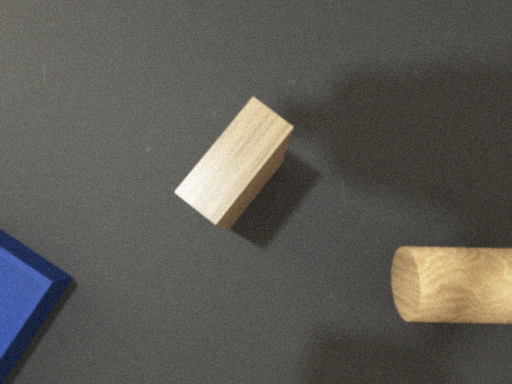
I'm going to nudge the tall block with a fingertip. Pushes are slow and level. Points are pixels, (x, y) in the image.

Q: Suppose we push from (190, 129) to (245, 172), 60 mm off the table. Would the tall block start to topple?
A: Yes.
